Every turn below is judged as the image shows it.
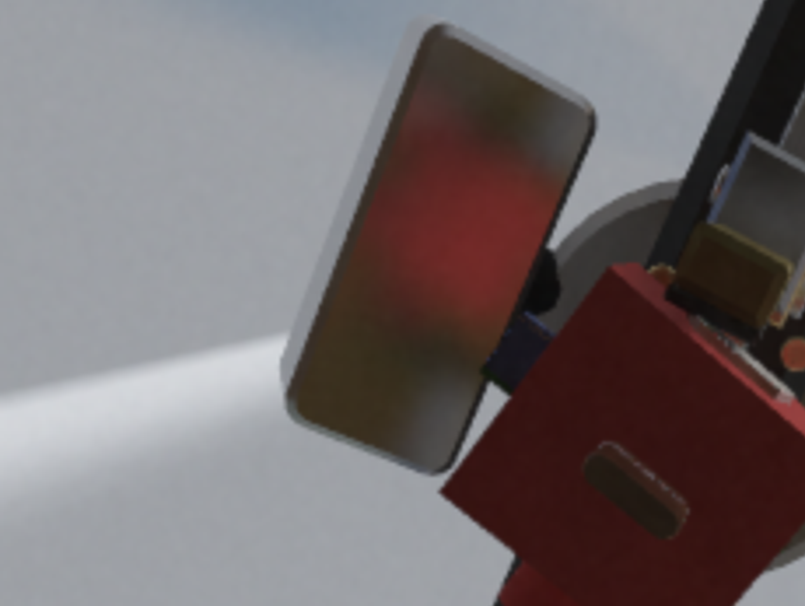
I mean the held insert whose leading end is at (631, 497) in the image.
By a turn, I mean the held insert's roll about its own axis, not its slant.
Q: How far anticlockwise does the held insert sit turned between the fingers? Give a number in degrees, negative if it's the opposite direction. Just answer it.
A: -13
